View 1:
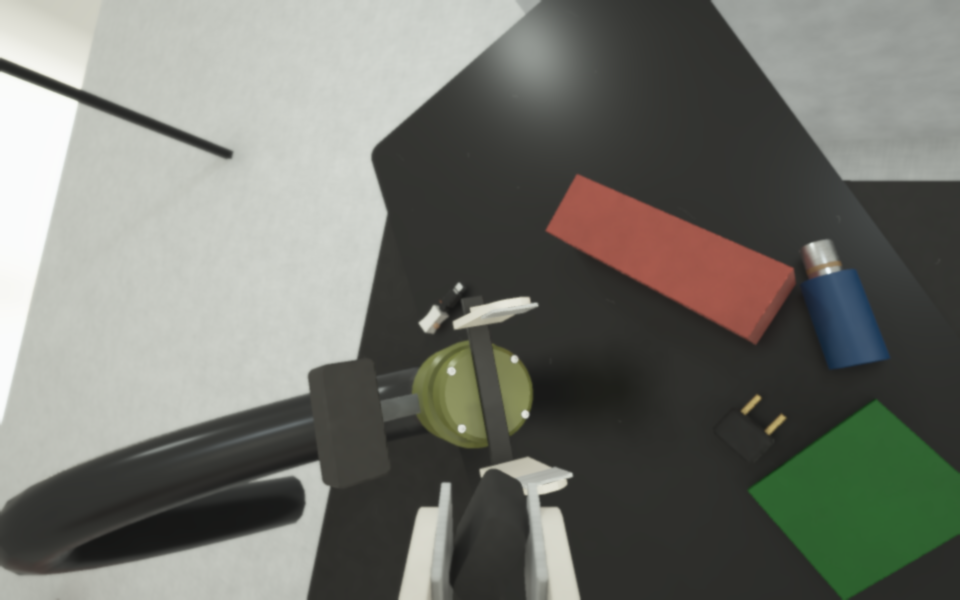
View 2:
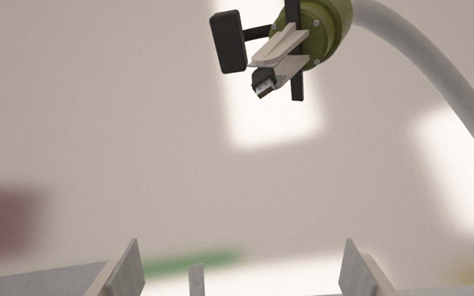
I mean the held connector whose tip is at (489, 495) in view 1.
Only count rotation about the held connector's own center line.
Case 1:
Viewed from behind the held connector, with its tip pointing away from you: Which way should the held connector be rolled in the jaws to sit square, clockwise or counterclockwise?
Counterclockwise
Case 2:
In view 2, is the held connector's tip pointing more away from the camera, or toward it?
Toward
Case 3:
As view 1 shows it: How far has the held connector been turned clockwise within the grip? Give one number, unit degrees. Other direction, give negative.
27
